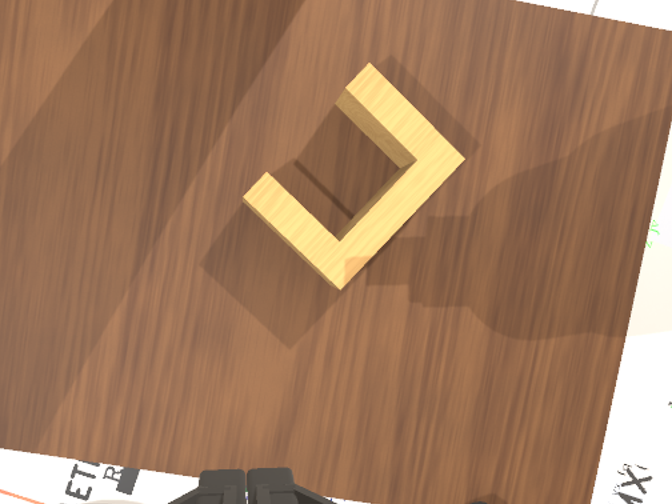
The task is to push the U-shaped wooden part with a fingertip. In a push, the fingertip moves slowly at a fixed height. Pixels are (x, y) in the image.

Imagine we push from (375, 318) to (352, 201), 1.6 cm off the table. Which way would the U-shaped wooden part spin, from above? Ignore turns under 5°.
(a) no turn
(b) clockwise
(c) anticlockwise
b
